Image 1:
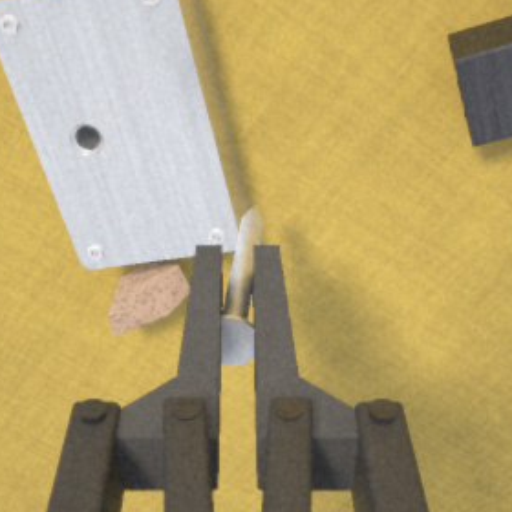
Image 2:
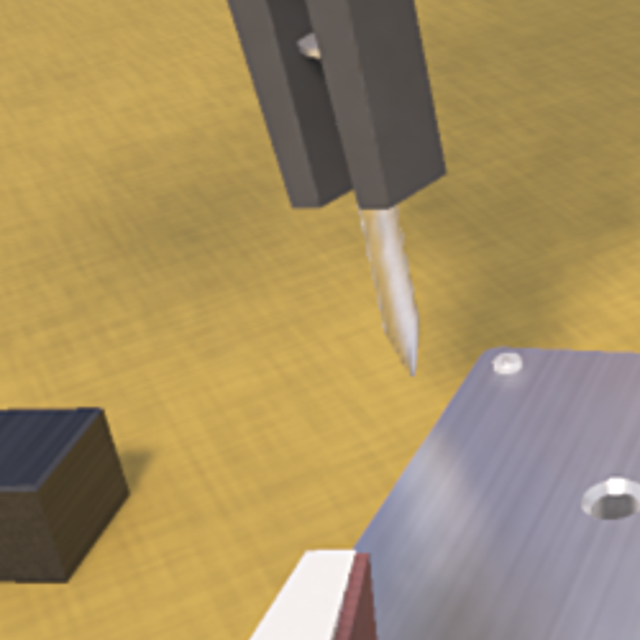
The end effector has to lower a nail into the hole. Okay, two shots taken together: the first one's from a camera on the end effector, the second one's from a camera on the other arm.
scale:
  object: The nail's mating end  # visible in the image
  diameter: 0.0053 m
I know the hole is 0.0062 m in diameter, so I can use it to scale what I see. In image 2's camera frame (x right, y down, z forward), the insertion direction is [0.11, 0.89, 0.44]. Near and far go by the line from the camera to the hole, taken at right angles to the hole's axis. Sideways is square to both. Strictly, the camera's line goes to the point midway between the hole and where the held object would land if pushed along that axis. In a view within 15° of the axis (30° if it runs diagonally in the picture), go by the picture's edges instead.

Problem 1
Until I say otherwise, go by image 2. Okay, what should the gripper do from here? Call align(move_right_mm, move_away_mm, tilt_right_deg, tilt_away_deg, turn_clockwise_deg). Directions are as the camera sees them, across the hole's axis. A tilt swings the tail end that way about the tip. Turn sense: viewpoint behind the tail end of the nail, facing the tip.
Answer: align(24.5, -36.1, 0, 0, 0)
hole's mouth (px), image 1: [86, 140]
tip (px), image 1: [255, 206]
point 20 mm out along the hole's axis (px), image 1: [63, 180]
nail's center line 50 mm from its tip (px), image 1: [231, 333]
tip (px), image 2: [412, 375]
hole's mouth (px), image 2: [614, 499]
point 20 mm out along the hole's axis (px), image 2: [596, 366]
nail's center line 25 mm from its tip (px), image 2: [380, 223]
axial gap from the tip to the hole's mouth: 2.8 mm
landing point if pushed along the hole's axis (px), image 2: [415, 391]
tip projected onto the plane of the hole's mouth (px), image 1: [256, 200]
